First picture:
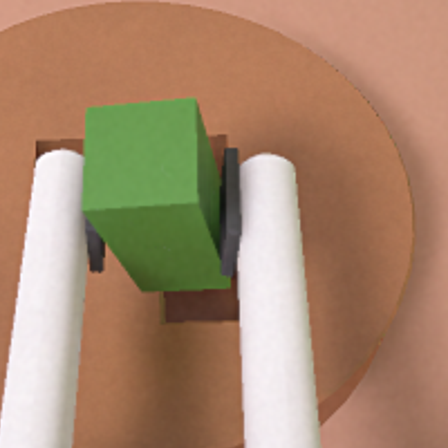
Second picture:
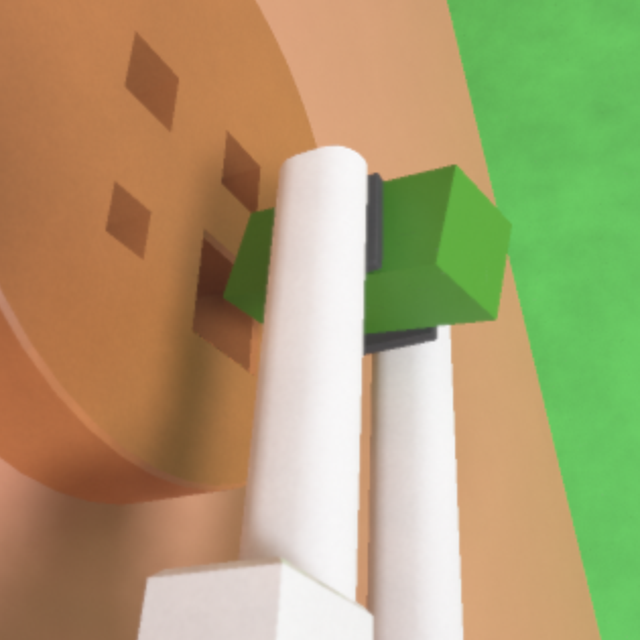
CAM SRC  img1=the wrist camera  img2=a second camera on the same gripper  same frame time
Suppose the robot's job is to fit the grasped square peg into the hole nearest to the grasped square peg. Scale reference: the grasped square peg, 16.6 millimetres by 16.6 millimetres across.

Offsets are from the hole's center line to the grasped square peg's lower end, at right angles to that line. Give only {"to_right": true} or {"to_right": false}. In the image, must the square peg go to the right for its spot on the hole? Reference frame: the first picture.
{"to_right": true}

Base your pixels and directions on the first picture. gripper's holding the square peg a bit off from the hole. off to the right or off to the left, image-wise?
to the left

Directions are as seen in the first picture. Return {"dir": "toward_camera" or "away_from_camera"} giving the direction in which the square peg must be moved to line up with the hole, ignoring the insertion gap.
{"dir": "away_from_camera"}

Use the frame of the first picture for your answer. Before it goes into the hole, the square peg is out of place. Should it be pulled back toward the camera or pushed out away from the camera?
Pushed out

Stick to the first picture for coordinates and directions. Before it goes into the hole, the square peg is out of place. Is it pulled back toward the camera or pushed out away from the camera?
Pulled back

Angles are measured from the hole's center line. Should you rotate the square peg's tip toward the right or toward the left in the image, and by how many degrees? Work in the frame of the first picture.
Toward the left, 9.8°

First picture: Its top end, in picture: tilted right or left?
left

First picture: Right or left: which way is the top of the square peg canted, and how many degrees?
Left, 9.8 degrees

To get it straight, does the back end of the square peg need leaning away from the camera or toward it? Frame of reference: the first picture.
Away from the camera

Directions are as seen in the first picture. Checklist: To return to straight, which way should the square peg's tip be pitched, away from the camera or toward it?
The tip should be pitched 13.9° toward the camera.

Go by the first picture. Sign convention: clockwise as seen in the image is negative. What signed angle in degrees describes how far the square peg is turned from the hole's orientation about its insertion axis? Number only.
-3.6

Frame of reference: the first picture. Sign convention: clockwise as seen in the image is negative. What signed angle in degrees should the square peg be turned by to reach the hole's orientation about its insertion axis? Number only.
3.6
